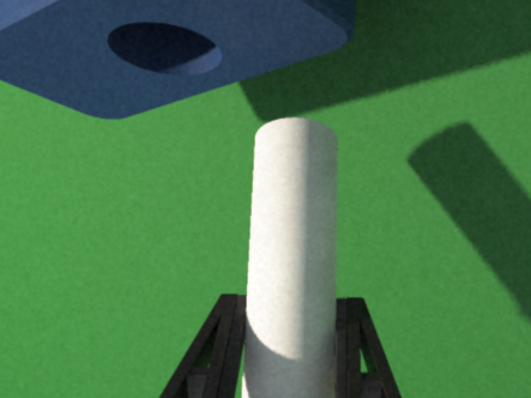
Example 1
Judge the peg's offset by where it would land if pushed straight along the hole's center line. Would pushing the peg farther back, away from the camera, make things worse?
Yes
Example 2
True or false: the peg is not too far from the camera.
False
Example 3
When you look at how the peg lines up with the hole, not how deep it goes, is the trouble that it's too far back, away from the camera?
Yes
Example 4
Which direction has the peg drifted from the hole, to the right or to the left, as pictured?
It has drifted to the right.
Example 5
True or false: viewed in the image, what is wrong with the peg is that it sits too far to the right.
True
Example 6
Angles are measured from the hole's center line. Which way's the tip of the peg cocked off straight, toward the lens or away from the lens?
Away
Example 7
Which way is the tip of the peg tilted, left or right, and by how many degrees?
Left, 2 degrees
